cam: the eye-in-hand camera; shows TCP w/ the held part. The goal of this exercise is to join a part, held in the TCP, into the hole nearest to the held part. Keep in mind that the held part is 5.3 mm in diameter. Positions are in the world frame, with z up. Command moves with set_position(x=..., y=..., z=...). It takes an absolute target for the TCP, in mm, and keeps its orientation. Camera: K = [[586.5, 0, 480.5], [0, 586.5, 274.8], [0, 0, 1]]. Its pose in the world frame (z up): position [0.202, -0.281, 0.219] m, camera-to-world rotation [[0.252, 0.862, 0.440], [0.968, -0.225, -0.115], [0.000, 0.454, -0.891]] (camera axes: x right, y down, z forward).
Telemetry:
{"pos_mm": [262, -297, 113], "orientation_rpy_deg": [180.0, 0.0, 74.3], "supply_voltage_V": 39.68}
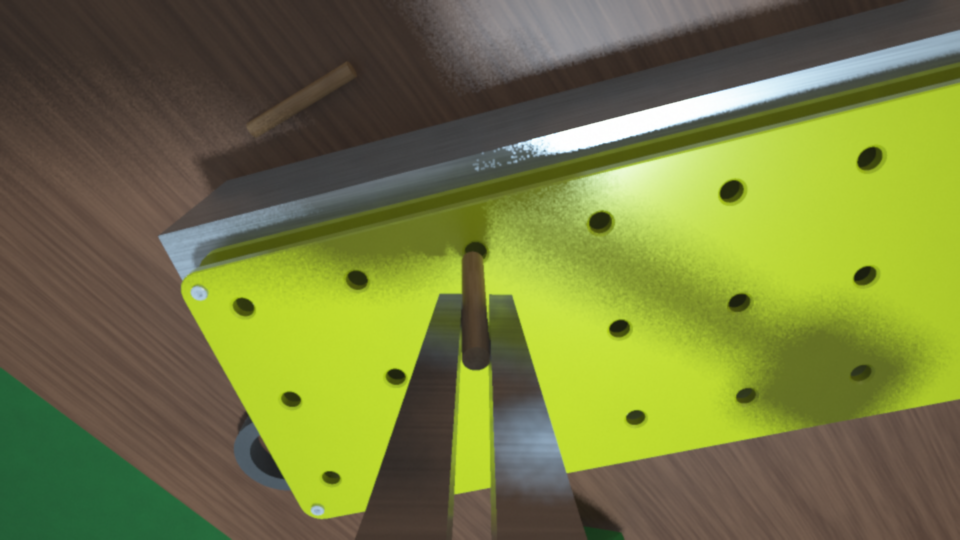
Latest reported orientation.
[180.0, 0.0, 74.3]
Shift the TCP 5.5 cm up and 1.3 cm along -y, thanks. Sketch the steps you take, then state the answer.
Now at [262, -297, 113]
Move by [0, -13, 55]
x: 262 + 0 = 262
y: -297 - 13 = -310
z: 113 + 55 = 168
Answer: set_position(x=262, y=-310, z=168)
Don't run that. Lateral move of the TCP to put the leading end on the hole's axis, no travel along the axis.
set_position(x=262, y=-296, z=113)
